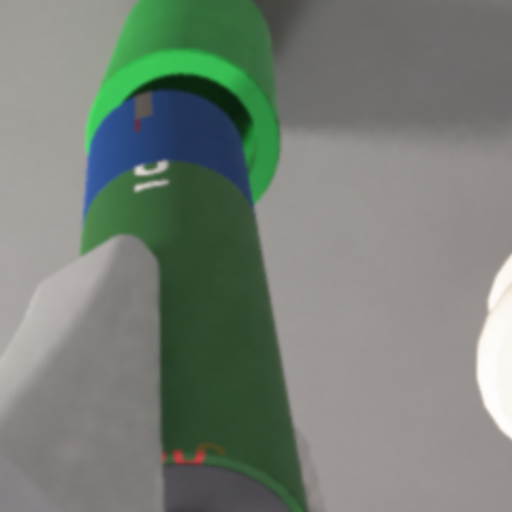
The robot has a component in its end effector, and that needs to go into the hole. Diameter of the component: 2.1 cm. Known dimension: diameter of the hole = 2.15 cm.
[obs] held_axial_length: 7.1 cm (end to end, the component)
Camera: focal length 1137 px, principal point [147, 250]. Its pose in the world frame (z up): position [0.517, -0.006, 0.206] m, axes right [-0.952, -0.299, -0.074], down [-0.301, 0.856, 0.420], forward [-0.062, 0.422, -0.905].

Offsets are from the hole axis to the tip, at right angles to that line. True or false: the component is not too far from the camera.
True
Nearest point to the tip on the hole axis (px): [178, 176]
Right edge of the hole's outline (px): [256, 156]

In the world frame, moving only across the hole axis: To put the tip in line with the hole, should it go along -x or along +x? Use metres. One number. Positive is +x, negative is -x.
-0.0022

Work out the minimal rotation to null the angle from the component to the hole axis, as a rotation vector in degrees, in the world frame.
[5, 6, 0]
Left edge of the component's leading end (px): [88, 153]
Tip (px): [166, 161]

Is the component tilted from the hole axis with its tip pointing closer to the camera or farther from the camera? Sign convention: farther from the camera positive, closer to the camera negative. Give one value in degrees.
-6

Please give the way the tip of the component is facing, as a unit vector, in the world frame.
[0.11, -0.08, -0.99]

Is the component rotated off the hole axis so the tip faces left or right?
Left
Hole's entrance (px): [182, 145]
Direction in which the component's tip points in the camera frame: [-0.01, -0.52, 0.85]
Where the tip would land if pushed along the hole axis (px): [171, 131]

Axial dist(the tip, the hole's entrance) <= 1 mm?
No
